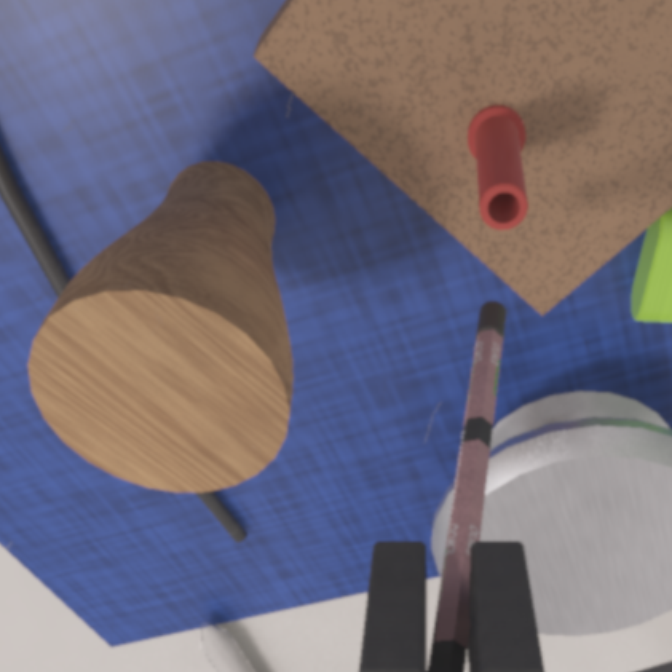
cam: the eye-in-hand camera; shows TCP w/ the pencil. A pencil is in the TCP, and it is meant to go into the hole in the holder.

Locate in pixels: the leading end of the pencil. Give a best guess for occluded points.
[493, 310]
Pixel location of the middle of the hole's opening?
[503, 208]
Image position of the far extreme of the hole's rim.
[505, 223]
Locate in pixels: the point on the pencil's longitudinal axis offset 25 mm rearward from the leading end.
[485, 369]
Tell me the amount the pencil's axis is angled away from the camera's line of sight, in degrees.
33°
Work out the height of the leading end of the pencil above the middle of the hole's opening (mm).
8 mm
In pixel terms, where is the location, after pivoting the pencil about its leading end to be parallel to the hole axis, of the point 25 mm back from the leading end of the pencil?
[497, 369]
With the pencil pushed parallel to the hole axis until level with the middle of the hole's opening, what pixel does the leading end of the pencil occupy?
[491, 292]
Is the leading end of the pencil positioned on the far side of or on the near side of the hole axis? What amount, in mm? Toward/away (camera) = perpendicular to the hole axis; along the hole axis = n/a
Far side, 23 mm
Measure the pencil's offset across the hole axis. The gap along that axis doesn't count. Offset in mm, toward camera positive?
-23 mm
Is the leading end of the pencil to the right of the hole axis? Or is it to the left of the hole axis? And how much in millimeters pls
Left, 5 mm
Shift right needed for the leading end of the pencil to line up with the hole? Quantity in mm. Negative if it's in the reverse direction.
5
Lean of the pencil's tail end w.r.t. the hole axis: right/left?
Left
